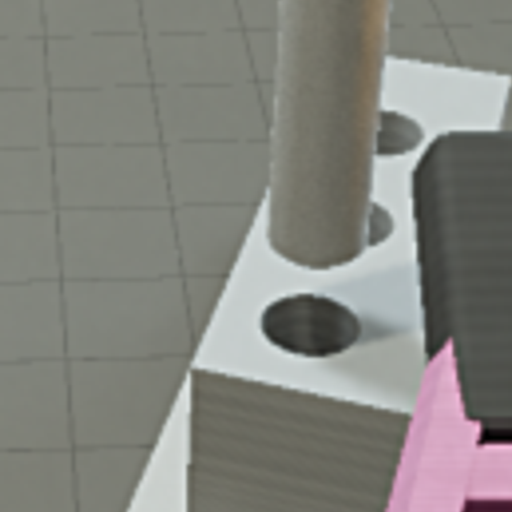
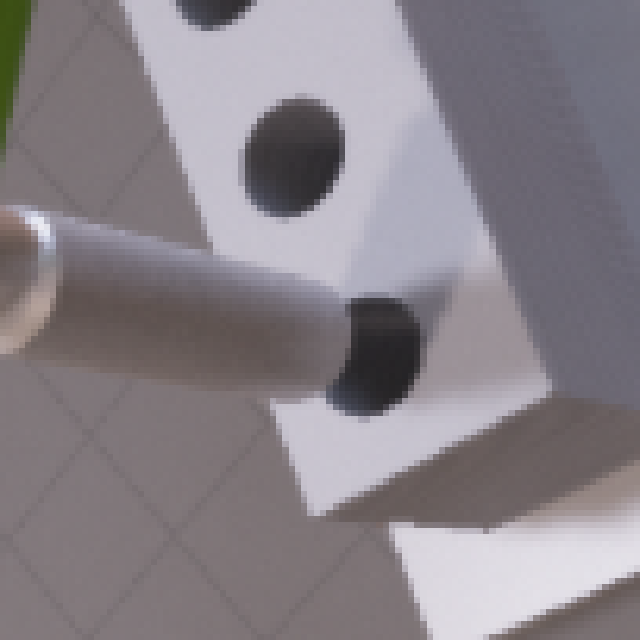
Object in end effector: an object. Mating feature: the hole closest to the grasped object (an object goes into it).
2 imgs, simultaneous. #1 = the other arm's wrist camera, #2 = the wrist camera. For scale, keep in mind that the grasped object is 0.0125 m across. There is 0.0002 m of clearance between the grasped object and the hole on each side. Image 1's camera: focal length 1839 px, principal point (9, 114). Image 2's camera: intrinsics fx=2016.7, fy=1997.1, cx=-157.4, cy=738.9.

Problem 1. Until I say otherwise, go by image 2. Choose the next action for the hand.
It's lined up and straight, so push it straight in.
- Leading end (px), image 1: (316, 245)
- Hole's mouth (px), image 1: (309, 324)
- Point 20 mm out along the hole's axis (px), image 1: (320, 198)
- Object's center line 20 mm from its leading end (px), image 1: (326, 111)
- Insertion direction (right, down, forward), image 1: [0.02, 0.84, 0.54]
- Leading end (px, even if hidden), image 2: (302, 342)
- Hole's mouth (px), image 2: (367, 356)
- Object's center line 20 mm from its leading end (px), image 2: (187, 318)
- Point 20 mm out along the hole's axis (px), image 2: (263, 335)
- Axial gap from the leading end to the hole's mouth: 12.7 mm
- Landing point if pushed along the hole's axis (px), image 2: (367, 355)
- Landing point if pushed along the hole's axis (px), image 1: (309, 324)
